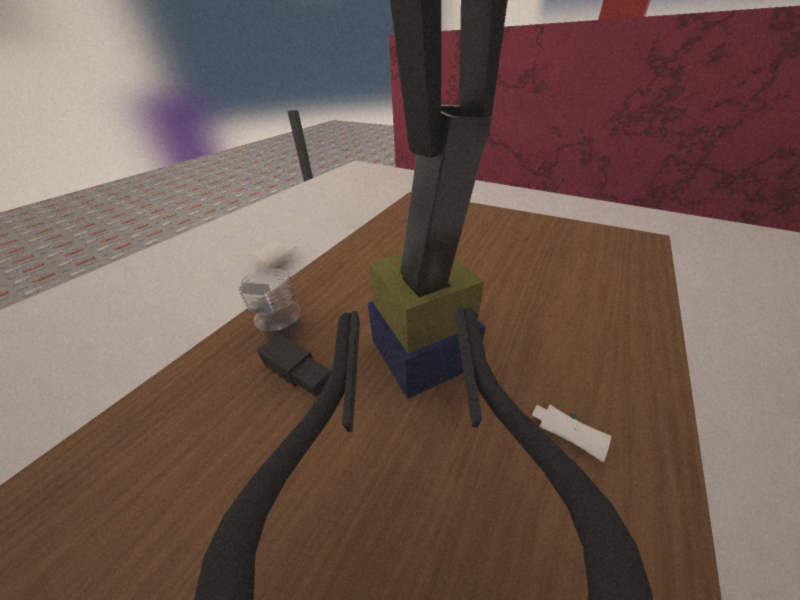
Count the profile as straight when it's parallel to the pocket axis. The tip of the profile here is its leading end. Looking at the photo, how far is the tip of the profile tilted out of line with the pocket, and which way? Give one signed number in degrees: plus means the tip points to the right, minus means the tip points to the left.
-9.1°

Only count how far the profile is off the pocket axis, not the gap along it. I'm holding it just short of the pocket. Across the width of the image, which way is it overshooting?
To the left.

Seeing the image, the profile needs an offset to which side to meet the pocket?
The right

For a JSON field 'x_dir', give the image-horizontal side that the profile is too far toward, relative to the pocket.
left

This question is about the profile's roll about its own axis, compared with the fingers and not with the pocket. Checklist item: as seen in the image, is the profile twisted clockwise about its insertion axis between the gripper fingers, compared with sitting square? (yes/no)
Yes
